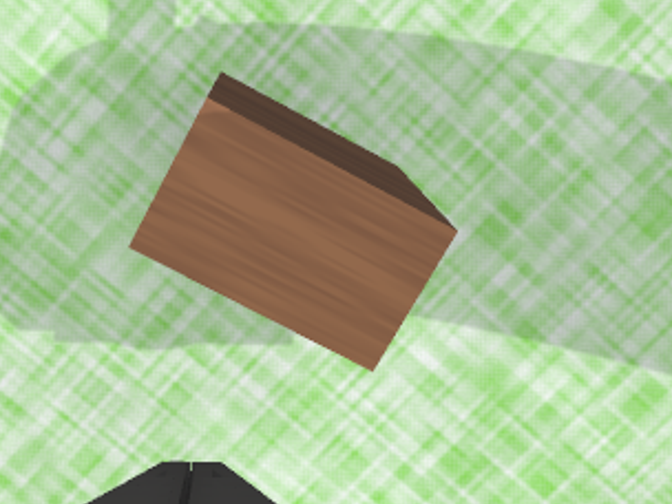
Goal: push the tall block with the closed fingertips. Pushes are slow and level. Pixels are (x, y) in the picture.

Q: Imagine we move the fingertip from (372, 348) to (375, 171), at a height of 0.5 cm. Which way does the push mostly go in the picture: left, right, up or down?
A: up

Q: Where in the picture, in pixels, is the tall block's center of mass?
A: (285, 199)

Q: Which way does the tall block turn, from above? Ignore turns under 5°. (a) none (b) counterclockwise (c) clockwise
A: b
